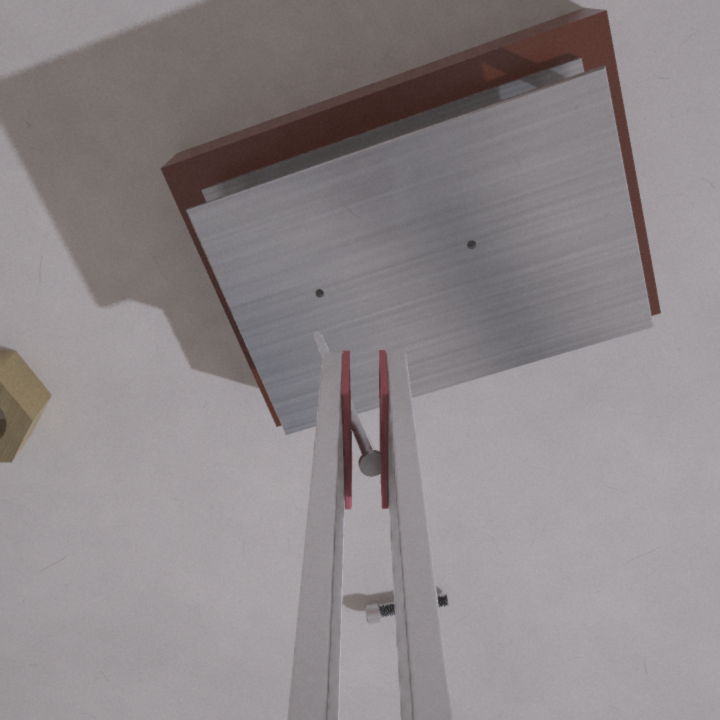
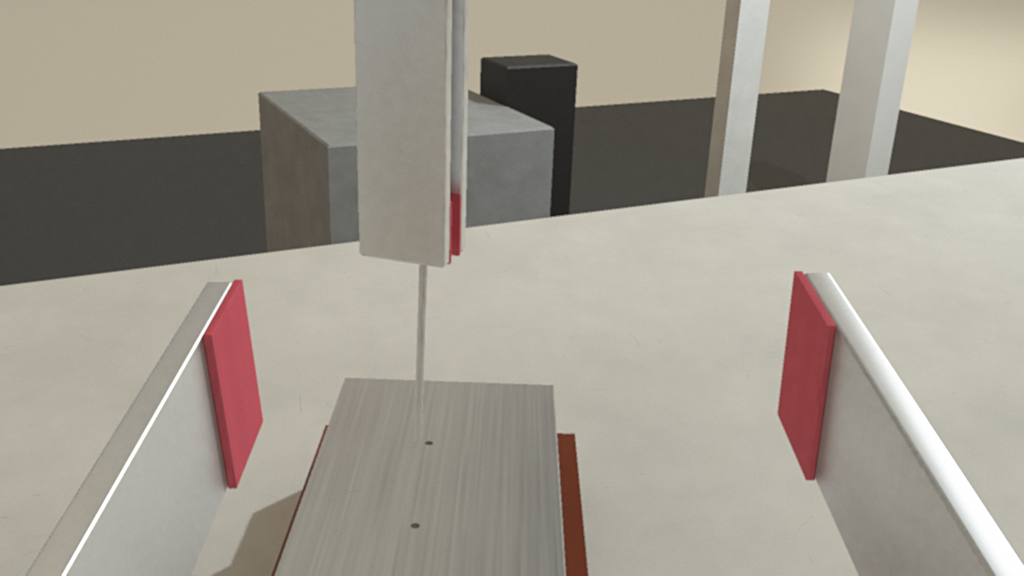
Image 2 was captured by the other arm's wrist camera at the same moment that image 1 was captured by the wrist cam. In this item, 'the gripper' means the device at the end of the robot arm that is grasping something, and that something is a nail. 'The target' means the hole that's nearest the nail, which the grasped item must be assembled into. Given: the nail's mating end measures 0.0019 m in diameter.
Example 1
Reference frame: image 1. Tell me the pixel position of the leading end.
[316, 331]
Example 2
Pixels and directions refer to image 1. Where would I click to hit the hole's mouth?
[319, 293]
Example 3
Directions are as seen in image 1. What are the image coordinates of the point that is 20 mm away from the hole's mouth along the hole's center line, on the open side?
[315, 324]
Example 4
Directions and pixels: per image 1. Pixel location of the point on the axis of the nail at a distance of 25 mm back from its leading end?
[334, 375]
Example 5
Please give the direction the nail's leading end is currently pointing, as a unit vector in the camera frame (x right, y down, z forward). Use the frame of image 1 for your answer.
[-0.20, -0.38, 0.90]
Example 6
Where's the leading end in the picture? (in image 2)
[417, 446]
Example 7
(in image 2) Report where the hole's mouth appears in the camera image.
[415, 525]
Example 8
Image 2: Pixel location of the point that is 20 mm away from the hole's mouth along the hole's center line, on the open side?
[415, 456]
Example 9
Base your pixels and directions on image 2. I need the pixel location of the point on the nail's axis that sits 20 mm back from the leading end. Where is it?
[420, 365]
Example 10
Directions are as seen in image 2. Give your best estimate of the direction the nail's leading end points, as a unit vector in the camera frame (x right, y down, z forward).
[-0.05, 0.98, 0.18]
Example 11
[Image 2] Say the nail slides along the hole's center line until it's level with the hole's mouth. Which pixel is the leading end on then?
[417, 525]
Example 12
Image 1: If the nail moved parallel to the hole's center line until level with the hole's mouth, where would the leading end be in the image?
[320, 295]
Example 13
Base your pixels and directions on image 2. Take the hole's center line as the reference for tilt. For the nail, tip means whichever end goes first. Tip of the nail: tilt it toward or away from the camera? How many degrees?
Away, 11.8°
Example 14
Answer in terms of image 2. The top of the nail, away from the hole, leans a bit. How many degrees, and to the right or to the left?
1.8° to the right
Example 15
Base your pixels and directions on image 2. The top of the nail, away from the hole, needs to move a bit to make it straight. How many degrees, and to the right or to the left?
1.8° to the left
